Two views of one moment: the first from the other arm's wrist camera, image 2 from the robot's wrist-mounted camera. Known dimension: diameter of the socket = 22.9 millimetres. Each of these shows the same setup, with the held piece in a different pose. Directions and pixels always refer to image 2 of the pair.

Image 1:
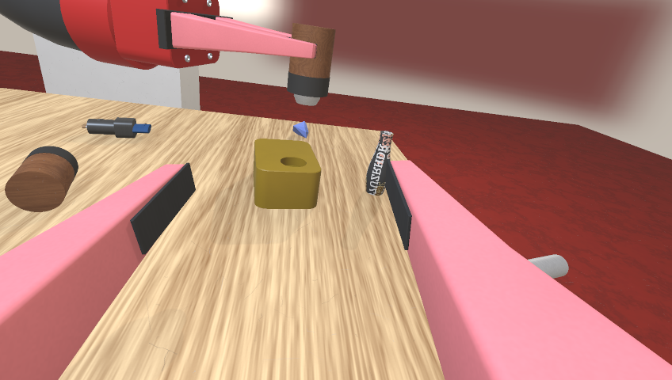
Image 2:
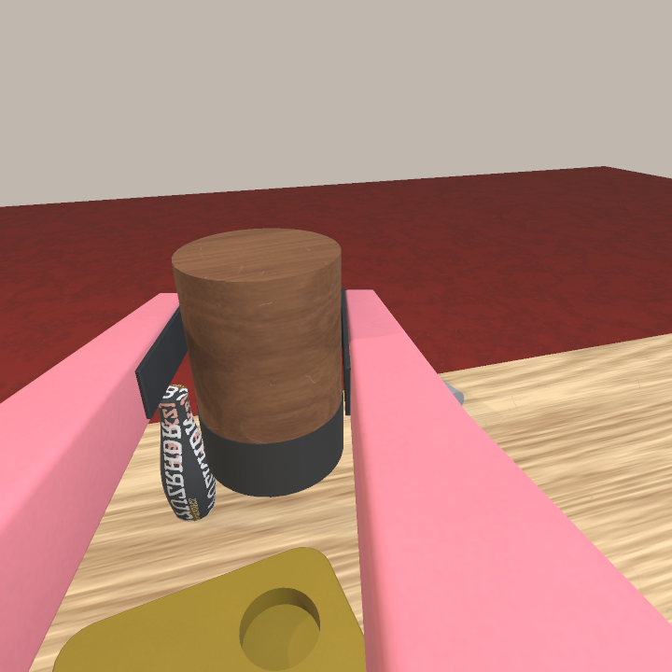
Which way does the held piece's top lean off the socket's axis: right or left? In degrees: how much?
0 degrees
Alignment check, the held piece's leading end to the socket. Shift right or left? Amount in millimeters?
3.6 mm left
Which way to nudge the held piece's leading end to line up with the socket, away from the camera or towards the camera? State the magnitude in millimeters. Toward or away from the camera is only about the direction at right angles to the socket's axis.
5.8 mm towards
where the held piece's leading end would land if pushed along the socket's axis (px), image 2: (290,603)

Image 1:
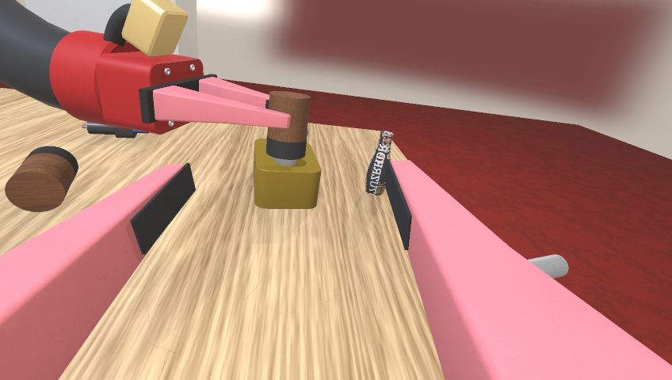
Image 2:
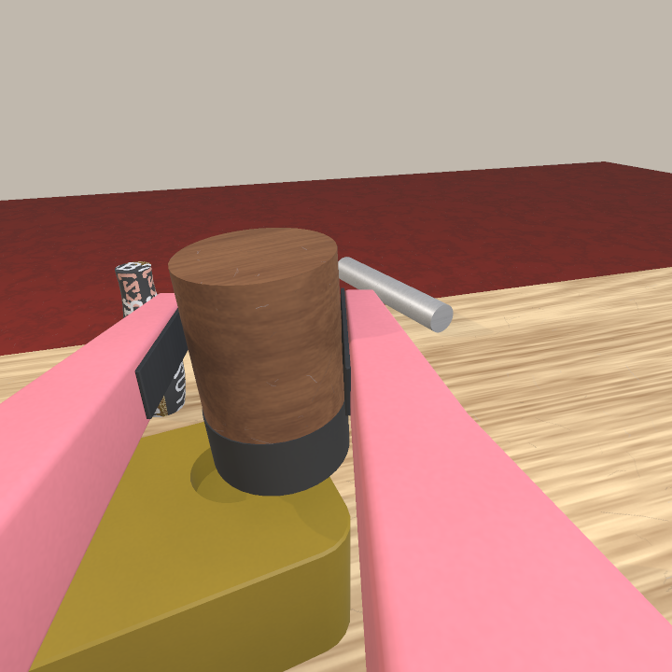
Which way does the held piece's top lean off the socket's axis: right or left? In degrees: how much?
3 degrees left
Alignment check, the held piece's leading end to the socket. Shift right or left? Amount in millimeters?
12.1 mm left
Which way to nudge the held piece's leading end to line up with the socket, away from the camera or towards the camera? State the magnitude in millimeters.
6.5 mm away
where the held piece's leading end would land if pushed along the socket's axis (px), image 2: (286,477)

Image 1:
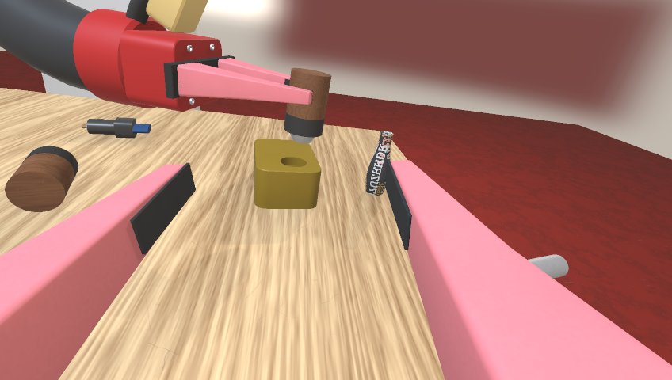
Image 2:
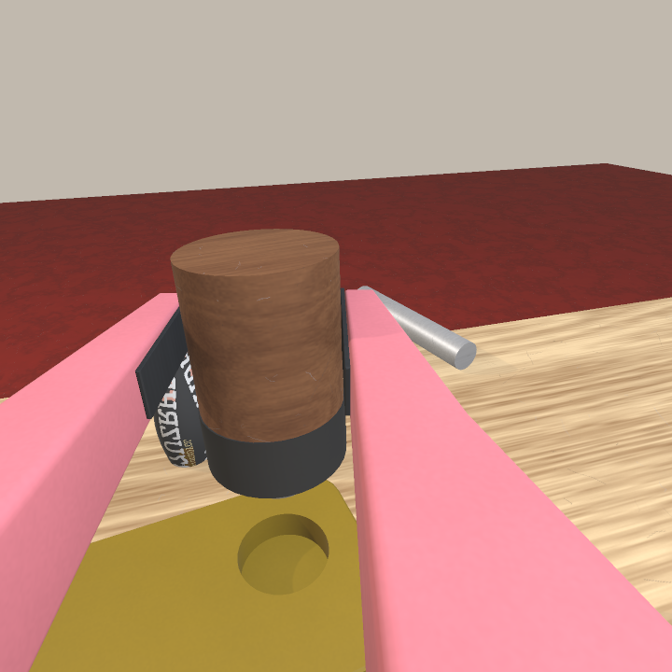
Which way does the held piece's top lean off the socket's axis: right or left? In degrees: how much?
1 degree left
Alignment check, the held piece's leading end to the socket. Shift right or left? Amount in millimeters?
1.1 mm left
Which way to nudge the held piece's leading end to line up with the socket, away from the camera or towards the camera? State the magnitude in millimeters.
5.2 mm towards
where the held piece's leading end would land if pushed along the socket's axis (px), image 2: (286,532)
